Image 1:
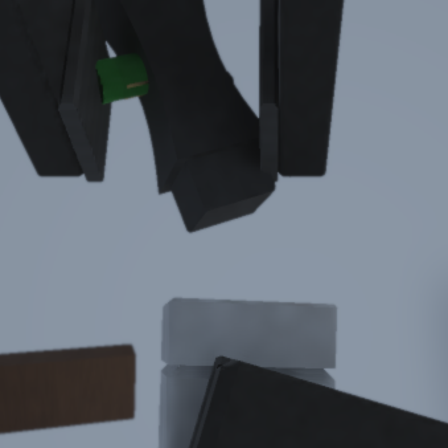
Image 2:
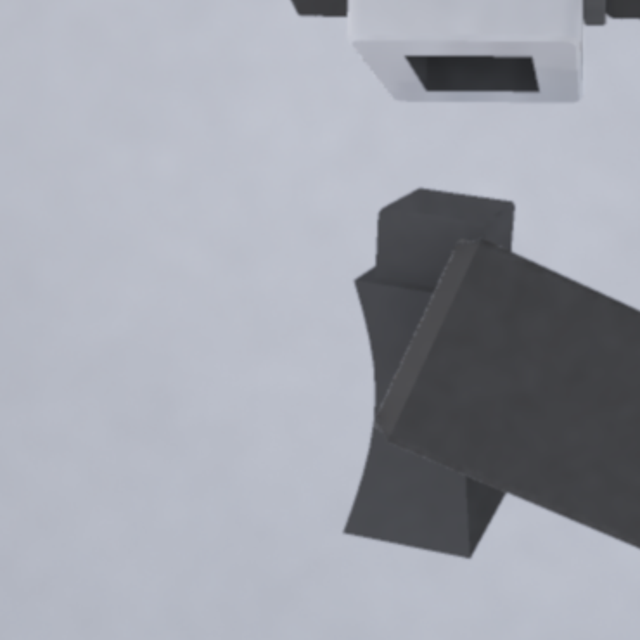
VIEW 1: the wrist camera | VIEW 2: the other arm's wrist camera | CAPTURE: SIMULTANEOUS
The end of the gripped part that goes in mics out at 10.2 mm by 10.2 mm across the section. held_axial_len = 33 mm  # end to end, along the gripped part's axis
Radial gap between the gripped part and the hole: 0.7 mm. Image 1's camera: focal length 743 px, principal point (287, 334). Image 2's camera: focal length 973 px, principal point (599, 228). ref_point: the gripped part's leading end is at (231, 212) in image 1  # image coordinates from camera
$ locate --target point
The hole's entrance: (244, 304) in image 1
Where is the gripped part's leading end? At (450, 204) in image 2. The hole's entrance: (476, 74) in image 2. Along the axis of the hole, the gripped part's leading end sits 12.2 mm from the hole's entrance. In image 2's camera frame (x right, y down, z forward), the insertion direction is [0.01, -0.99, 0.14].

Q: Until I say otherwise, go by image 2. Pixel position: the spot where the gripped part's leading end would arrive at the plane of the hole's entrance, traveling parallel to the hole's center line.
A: (453, 79)
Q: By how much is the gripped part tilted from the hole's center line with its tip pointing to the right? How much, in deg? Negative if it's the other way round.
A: 2
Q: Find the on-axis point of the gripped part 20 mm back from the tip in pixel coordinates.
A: (436, 398)
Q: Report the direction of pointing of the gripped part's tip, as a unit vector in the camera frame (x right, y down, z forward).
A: [0.10, -0.96, -0.25]
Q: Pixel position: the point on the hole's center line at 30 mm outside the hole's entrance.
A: (467, 396)
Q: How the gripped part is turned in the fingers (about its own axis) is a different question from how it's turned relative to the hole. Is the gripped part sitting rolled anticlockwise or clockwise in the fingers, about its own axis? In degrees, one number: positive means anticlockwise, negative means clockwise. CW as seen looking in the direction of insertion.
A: 20
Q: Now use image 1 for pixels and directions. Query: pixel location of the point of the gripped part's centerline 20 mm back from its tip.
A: (176, 72)
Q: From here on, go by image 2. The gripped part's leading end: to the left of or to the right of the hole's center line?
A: Left
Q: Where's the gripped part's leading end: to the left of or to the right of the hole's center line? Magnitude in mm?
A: 2.1 mm left
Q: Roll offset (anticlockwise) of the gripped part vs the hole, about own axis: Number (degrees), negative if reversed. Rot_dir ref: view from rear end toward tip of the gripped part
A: 9
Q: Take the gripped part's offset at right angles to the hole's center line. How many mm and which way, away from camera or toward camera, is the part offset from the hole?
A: 2.0 mm away from the camera.
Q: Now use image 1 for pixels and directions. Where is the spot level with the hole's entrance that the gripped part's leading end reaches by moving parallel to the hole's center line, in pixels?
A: (228, 304)
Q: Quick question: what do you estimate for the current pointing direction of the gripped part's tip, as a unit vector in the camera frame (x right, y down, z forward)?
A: [0.37, 0.93, -0.02]
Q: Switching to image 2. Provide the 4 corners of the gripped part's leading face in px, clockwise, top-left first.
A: (381, 207), (419, 187), (512, 201), (484, 223)
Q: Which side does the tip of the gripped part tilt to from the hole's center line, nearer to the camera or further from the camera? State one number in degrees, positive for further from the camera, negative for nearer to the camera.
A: -23
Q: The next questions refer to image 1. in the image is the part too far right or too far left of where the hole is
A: too far left
